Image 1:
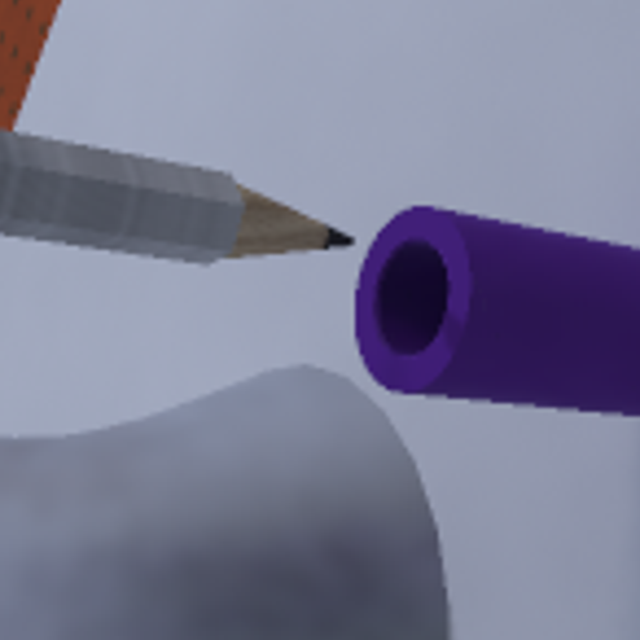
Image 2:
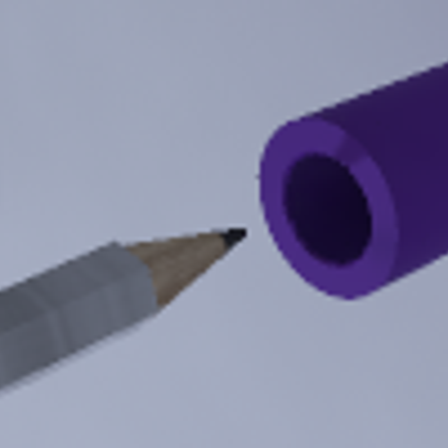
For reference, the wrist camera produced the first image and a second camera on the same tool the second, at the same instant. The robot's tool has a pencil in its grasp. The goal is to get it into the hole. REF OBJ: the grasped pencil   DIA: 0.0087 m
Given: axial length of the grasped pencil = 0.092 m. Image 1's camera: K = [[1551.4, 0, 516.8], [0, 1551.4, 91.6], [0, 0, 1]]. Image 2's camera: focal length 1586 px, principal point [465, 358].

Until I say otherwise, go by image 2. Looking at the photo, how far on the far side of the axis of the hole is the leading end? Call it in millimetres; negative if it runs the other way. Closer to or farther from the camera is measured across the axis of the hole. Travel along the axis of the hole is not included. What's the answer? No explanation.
4.9

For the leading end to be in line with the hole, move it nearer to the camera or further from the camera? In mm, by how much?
nearer, 4.9 mm

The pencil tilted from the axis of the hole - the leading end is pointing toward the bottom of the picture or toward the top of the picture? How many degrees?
up, 1 degree
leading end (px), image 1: [351, 241]
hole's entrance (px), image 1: [409, 298]
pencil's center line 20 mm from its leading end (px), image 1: [167, 210]
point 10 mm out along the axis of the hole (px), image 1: [326, 285]
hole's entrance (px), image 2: [326, 210]
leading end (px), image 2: [244, 231]
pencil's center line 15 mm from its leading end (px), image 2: [124, 286]
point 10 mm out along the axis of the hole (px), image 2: [252, 242]
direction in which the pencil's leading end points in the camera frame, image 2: [0.63, -0.39, 0.68]
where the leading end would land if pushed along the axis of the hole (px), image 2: [291, 211]
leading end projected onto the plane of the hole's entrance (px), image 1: [404, 250]
